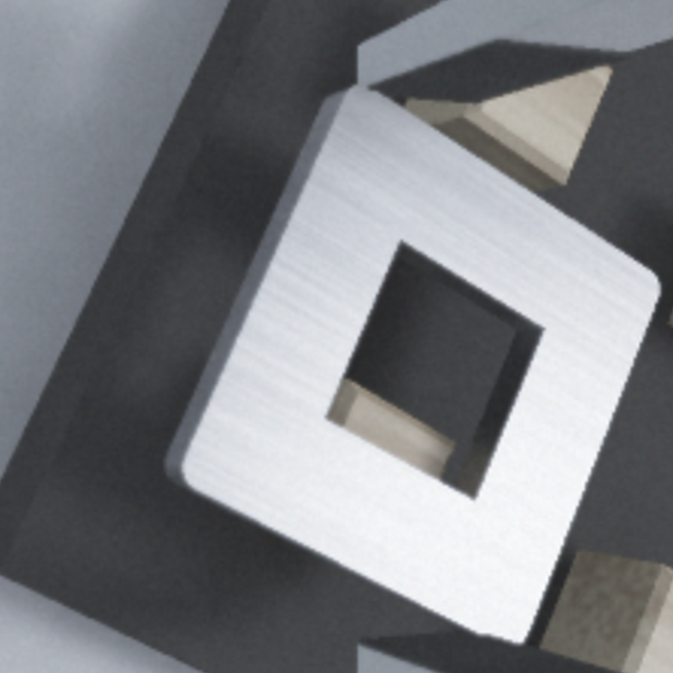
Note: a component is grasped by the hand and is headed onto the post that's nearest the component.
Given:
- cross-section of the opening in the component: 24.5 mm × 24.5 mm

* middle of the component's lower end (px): [412, 371]
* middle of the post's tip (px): [381, 477]
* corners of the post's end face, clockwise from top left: [357, 393], [451, 448], [404, 559], [308, 507]
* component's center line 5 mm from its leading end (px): [436, 372]
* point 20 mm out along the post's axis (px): [485, 490]
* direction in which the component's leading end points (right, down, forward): [-0.33, 0.00, 0.95]

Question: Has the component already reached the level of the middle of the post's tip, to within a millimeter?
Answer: yes
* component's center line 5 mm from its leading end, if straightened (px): [436, 371]
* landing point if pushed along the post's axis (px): [410, 371]

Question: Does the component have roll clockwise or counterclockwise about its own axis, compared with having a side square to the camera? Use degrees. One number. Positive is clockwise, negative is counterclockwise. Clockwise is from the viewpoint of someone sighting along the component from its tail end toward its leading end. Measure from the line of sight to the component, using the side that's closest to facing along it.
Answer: 26

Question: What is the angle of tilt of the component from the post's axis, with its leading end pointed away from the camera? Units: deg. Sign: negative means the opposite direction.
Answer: 0

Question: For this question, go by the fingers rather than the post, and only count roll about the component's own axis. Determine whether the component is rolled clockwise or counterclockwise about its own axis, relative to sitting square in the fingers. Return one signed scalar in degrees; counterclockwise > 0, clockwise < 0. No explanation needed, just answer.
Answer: -26

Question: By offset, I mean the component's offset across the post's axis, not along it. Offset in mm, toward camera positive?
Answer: -4 mm

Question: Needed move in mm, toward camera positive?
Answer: 4 mm

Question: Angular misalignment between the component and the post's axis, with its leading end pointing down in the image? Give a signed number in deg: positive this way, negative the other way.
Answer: 0

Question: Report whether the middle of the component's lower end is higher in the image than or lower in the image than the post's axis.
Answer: higher
